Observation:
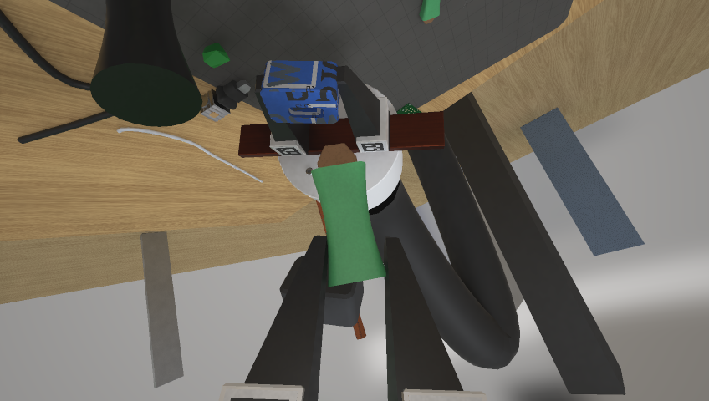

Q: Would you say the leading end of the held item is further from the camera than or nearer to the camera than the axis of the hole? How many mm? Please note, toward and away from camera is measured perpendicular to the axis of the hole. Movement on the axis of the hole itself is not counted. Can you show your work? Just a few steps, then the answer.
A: Leading end at (334, 146), hole at (306, 112)
Gap along the axis ≈ 24.2 mm
Pushed straight in, it lands at (337, 94)
Its miss has a component of 22.2 px nearer to the camera
Scale that way ≈ 1.62 px/mm
Offset = 22.2 / 1.62 = 13.7 mm
Answer: 13.7 mm nearer
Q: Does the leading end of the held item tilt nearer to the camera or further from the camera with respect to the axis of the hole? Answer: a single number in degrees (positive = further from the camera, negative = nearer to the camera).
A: -6
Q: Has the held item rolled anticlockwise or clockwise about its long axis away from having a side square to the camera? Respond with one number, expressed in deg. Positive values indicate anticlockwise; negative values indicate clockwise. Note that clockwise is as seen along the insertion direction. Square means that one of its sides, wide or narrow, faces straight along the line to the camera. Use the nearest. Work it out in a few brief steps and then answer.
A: Across its leading end, its midline runs from (323, 147) to (345, 144)
Square to the camera, that would run from (324, 147) to (345, 144)
So it's rolled about 1° clockwise
Answer: -1
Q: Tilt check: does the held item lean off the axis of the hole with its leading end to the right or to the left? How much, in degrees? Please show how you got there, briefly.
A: Leading end at (334, 146)
30 mm back along its center line: (348, 226)
If it were straight, that would be at (329, 224)
The difference has a component of 19.6 px to the right
At about 2.97 px/mm, that's 19.6 / 2.97 = 6.6 mm
Its tail end leans asin(6.6 / 30) = 13° that way, so its leading end points to the left
Answer: 13 deg left
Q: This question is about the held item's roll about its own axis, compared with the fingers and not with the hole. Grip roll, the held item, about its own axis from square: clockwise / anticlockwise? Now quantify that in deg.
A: 1 deg clockwise
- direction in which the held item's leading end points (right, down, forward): [-0.17, -0.96, 0.22]
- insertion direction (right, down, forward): [0.03, -0.93, 0.37]
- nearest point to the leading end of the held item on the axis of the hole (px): (301, 160)
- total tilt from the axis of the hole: 14 deg
